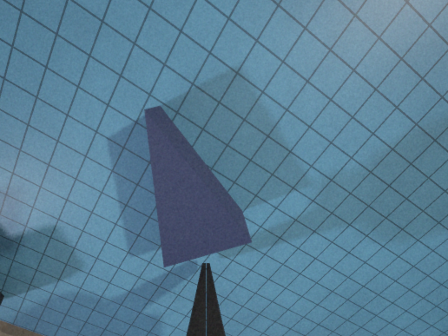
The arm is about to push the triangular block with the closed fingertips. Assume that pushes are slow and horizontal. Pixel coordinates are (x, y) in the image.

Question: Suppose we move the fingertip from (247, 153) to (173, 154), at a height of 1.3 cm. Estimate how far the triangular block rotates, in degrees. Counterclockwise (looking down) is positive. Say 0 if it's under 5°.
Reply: 23
